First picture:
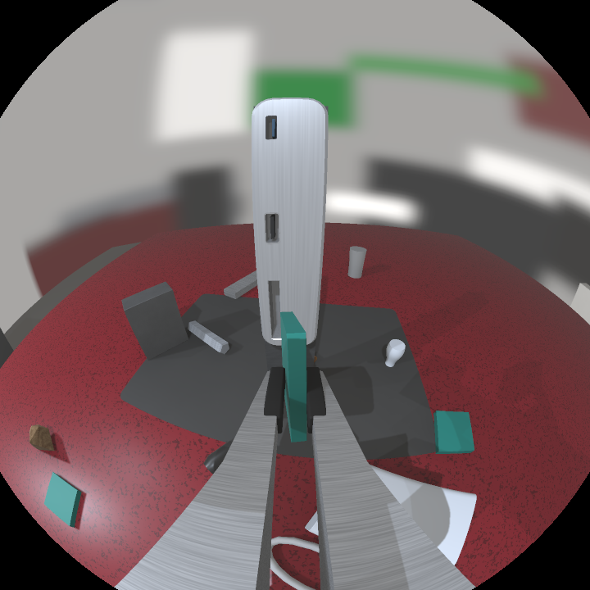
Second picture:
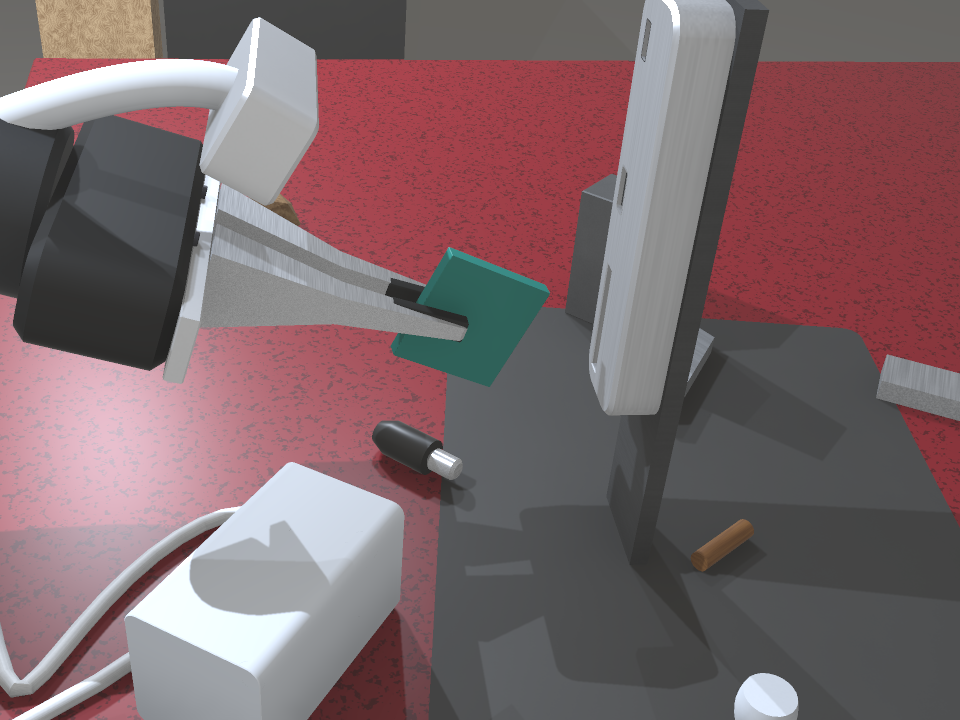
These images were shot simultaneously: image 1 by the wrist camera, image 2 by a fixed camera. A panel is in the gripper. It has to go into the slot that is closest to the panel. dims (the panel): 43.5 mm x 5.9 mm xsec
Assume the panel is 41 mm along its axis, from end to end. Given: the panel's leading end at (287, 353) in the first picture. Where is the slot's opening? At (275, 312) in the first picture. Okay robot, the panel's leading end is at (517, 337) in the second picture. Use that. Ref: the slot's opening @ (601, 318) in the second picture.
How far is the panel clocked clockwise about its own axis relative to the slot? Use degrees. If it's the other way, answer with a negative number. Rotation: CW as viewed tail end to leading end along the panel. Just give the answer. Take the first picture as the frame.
-0.6
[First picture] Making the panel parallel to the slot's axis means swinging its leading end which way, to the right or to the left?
Right
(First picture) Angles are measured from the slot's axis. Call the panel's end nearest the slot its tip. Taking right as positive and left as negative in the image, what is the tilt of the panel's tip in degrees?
-4.0°
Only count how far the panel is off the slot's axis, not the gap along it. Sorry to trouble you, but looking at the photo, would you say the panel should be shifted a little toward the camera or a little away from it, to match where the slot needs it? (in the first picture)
toward
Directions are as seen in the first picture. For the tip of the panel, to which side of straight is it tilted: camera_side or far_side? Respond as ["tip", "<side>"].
["tip", "far_side"]
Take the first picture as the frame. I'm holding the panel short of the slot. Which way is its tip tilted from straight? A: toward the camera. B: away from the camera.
B
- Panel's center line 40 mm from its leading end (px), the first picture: (297, 394)
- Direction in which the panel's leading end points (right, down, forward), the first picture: [-0.11, -0.08, 0.99]
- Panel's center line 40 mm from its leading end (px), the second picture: (422, 302)
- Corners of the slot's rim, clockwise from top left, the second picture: (607, 263), (611, 271), (595, 372), (591, 362)
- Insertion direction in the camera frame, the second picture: [0.99, -0.01, 0.15]
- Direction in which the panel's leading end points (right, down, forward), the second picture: [0.84, 0.29, 0.46]
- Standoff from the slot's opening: 33 mm
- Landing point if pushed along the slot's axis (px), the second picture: (605, 336)
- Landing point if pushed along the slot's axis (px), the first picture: (289, 315)
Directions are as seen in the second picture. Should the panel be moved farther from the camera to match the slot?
Yes
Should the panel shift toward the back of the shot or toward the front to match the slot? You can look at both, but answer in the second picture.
Toward the back
